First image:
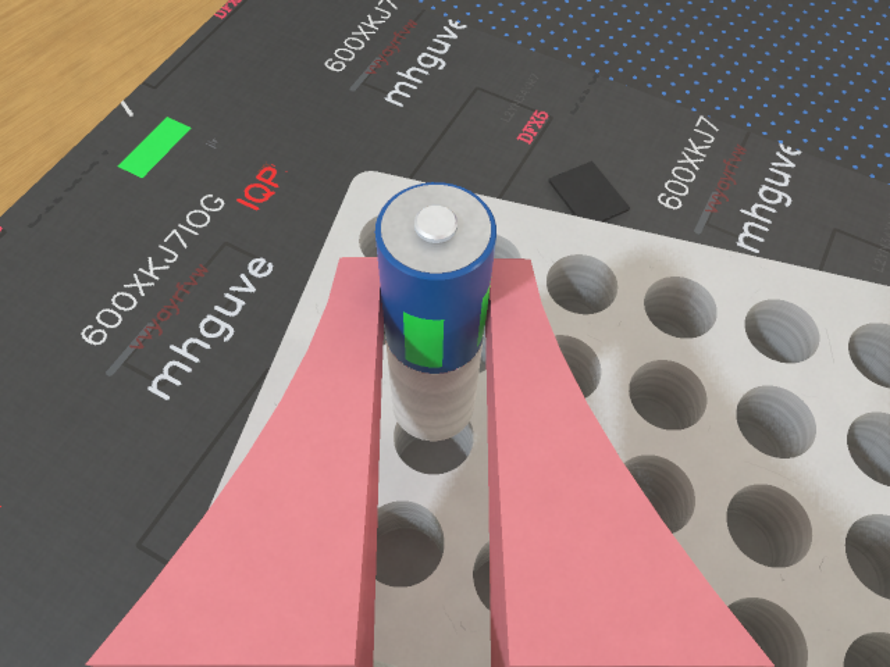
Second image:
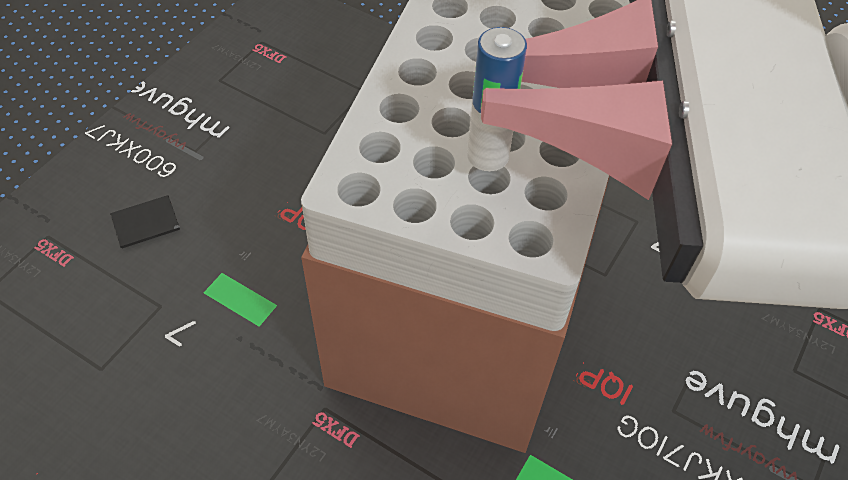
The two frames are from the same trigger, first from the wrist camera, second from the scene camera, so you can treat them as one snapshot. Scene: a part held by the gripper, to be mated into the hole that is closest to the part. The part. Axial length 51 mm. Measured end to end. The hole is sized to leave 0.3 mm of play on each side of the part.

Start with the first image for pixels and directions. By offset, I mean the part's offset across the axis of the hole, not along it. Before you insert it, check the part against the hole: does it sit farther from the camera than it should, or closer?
Farther

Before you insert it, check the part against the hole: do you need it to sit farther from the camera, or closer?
Closer
